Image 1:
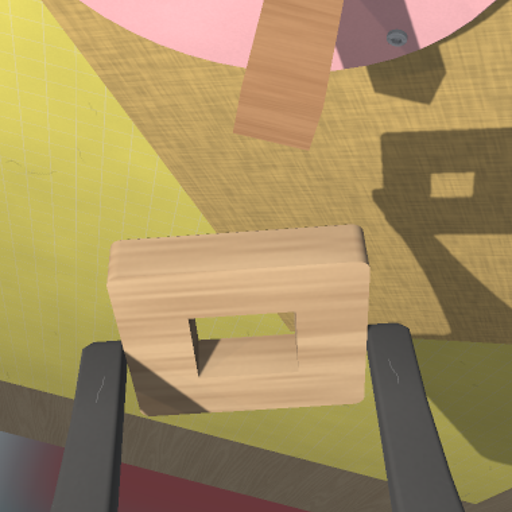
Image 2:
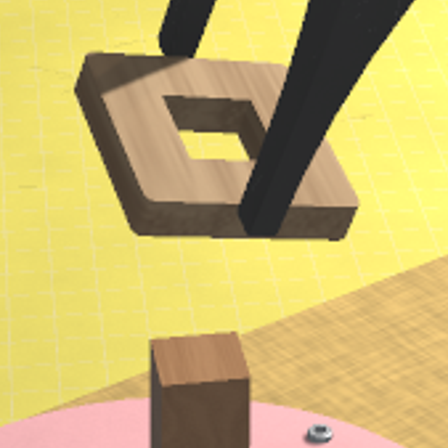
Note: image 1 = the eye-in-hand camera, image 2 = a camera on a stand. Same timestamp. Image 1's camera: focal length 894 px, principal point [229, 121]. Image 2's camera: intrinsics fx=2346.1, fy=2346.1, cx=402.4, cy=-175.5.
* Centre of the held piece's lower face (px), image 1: [243, 307]
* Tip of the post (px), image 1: [276, 120]
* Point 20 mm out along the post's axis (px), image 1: [254, 217]
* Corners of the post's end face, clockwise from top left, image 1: [241, 88], [323, 107], [308, 150], [232, 132]
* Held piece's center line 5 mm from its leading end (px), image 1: [244, 334]
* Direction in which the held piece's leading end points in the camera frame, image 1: [-0.02, -0.67, 0.74]
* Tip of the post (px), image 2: [199, 358]
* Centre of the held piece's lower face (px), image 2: [207, 163]
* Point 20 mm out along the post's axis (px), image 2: [200, 250]
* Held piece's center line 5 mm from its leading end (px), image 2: [217, 138]
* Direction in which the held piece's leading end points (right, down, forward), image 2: [-0.34, 0.84, 0.42]
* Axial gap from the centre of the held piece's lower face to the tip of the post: 36 mm
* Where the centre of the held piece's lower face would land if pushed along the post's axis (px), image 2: [205, 362]
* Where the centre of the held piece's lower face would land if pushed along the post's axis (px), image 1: [284, 120]

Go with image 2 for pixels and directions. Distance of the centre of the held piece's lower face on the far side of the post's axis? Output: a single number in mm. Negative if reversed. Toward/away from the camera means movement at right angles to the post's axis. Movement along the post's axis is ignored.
-1

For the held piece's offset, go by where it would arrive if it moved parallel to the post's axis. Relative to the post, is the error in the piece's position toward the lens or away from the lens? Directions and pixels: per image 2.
Toward the lens

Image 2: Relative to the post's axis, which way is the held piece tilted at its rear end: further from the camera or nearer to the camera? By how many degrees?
Nearer, 10 deg

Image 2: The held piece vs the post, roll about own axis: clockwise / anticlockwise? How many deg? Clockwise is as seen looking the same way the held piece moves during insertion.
Anticlockwise, 11 deg

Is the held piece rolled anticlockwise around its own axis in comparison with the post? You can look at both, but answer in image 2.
Yes

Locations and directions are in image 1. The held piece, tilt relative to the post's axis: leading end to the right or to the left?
Left

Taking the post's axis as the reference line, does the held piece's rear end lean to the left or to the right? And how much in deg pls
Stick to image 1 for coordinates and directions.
Right, 12 deg
